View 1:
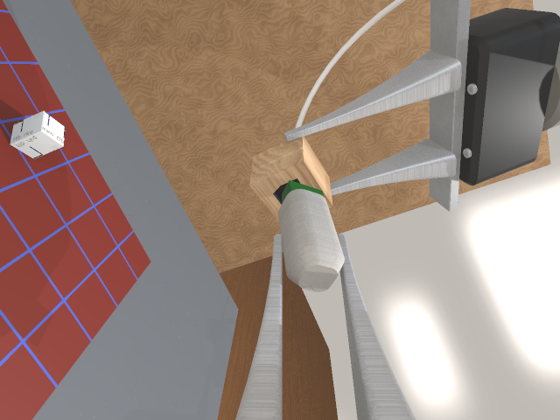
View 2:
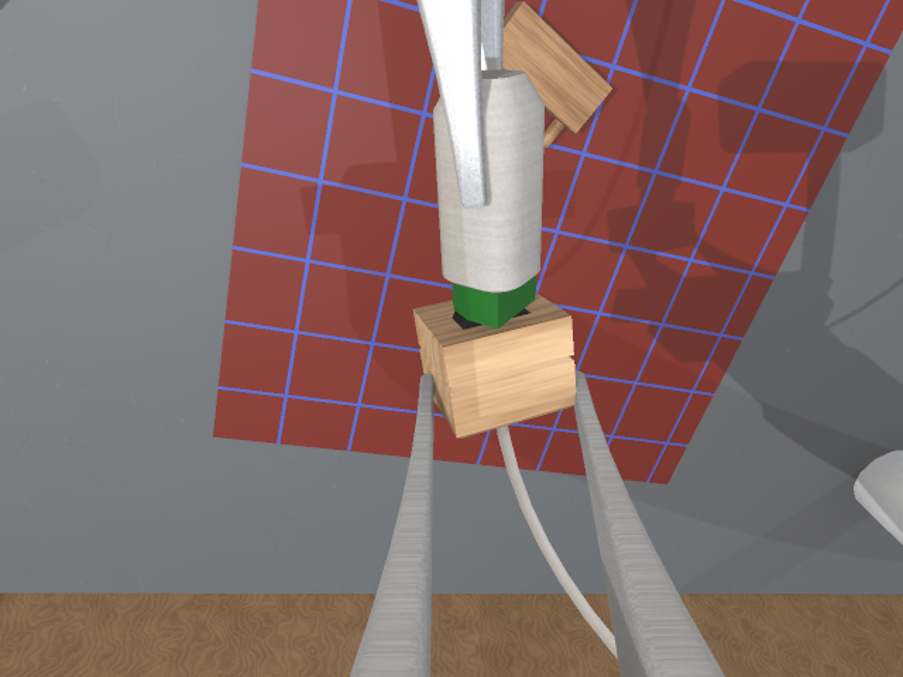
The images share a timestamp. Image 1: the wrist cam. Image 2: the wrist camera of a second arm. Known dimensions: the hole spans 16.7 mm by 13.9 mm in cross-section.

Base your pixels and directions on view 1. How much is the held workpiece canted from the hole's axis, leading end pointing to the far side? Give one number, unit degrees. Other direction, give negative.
6
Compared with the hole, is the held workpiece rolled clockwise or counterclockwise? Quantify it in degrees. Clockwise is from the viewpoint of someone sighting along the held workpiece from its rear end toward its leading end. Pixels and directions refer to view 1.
counterclockwise, 36°
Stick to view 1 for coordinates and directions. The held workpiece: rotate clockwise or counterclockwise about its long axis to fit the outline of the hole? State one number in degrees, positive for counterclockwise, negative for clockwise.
-36
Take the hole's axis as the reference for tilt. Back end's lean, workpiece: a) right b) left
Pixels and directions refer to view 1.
a
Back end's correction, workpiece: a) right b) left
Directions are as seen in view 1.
b
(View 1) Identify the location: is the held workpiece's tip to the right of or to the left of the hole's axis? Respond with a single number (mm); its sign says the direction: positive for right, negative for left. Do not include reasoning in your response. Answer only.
3.2
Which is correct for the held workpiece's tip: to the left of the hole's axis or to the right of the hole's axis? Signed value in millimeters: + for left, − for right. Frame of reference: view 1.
-3.2
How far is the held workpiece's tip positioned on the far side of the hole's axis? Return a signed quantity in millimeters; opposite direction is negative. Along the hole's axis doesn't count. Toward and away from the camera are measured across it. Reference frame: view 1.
-1.8
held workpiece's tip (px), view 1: (299, 196)
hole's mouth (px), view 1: (292, 196)
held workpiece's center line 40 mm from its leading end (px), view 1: (313, 259)
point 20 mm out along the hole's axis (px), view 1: (292, 227)
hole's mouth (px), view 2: (487, 312)
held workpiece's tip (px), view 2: (492, 307)
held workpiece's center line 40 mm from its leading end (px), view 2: (489, 127)
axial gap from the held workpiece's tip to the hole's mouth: 2.4 mm
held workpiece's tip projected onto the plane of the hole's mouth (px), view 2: (493, 316)
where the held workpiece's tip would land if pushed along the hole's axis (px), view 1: (299, 193)
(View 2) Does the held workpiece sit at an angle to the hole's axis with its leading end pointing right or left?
left
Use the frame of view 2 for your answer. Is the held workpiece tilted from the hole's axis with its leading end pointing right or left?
left
